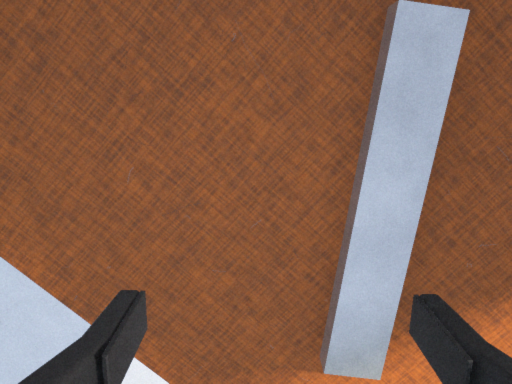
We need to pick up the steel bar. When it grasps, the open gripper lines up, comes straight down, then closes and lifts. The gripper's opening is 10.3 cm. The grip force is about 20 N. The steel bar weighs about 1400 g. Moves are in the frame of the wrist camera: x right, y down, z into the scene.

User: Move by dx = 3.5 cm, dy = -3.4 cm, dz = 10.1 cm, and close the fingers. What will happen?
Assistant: A finger hits the steel bar on the way in.
